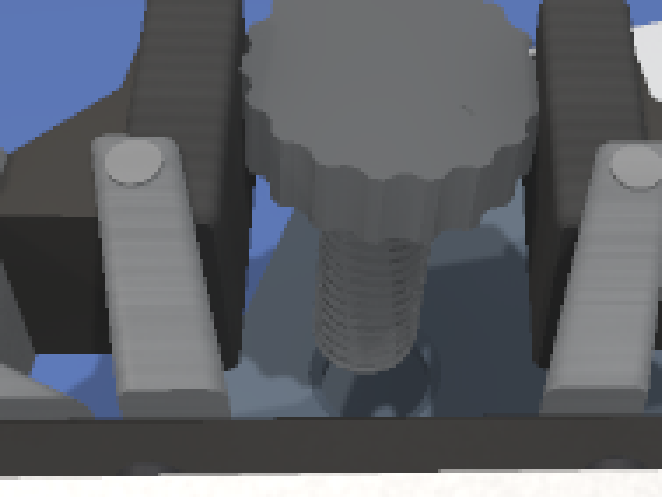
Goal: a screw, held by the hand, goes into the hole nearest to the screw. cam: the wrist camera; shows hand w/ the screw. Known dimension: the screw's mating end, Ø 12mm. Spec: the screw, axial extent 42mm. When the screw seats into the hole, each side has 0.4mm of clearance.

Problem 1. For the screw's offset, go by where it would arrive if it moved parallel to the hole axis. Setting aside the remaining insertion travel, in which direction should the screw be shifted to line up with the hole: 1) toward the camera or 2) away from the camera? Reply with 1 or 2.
1
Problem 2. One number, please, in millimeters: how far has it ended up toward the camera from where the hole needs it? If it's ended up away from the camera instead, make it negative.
-1 mm
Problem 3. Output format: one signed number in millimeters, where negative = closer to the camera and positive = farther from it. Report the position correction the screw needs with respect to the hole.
-1
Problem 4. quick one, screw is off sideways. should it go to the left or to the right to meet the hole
to the right
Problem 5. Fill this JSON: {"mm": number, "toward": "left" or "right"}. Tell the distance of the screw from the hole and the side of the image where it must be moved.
{"mm": 1, "toward": "right"}
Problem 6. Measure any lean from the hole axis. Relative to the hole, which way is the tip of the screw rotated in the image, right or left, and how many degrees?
Left, 4 degrees
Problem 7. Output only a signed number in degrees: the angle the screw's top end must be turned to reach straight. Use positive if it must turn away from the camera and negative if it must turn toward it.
-5
